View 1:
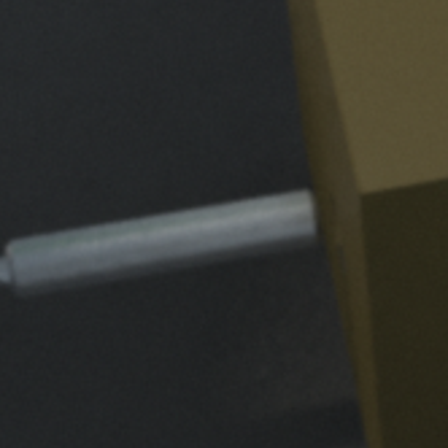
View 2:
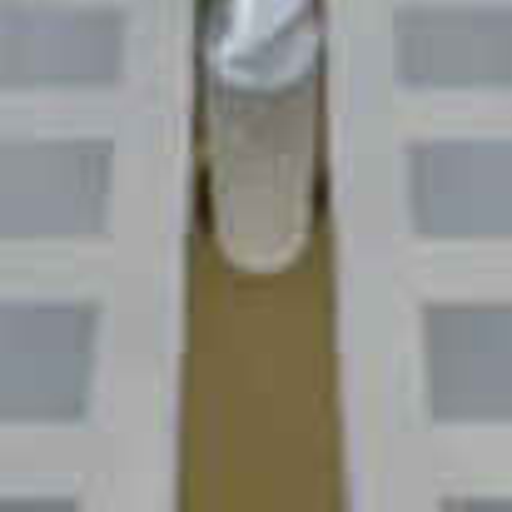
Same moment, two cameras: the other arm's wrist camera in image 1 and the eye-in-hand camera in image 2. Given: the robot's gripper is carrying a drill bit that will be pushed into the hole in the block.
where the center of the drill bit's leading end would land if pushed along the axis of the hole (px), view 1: (335, 213)
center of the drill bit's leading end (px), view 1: (317, 216)
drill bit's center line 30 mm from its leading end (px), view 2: (260, 74)
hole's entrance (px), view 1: (338, 234)

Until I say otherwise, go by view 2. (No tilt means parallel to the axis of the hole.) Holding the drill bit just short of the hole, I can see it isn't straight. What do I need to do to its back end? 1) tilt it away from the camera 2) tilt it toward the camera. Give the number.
1

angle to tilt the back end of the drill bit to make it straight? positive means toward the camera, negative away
-2°
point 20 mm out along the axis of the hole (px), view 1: (181, 264)

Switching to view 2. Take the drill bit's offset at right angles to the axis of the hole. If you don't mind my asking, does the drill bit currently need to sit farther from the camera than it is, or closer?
farther
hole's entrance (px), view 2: (258, 180)
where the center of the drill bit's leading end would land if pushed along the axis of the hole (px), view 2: (261, 235)
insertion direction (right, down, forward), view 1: [0.96, -0.16, 0.21]
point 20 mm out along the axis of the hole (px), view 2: (257, 77)
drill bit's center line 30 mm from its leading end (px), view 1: (75, 258)
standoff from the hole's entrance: 2.4 mm
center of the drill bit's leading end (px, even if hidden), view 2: (261, 224)

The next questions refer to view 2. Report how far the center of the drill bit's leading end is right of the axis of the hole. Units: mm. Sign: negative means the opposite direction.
0.3
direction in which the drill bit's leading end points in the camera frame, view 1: [0.96, -0.14, 0.23]
